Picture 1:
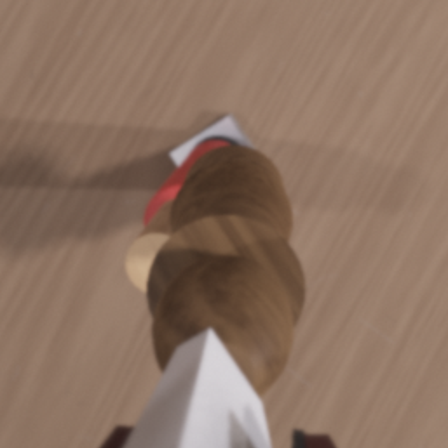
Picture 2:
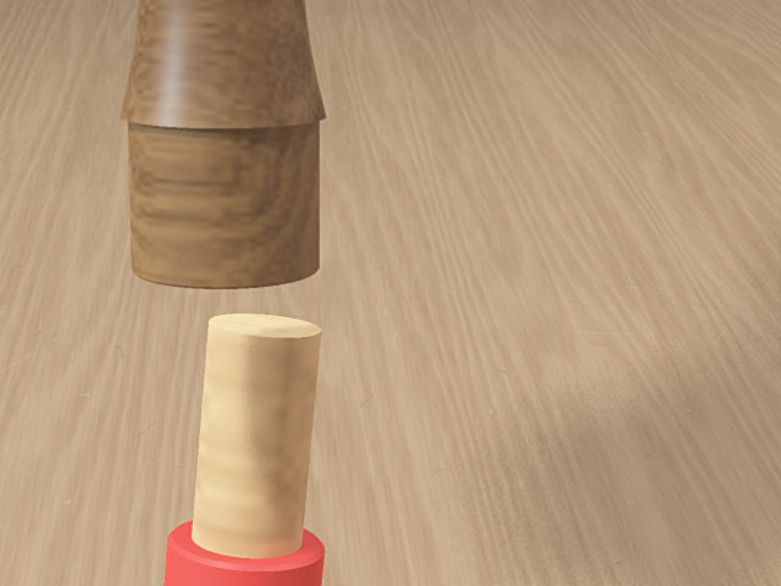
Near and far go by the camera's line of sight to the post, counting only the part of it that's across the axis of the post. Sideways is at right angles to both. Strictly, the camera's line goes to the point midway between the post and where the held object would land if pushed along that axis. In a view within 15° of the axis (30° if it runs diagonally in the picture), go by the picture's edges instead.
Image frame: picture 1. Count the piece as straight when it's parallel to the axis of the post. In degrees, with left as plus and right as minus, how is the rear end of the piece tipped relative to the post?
-5°

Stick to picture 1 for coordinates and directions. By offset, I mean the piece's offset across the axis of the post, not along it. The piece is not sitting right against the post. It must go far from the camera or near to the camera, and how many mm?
Far from the camera, by 26.8 mm.

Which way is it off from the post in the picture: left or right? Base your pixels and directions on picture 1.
Right
